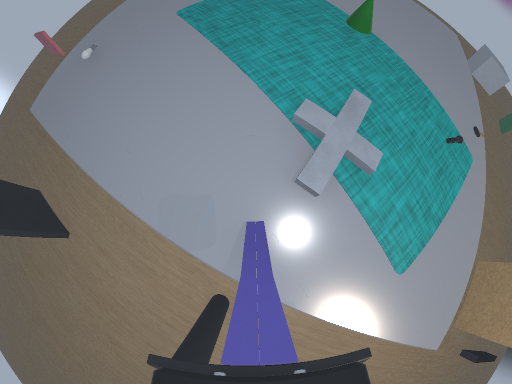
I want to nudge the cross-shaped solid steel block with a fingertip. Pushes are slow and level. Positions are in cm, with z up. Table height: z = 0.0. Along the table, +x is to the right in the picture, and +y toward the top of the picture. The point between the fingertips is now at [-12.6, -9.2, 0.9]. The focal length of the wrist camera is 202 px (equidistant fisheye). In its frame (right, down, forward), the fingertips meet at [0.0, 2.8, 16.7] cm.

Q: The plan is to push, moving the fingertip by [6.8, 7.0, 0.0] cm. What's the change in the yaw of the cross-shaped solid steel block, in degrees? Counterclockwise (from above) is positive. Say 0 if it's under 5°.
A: 0
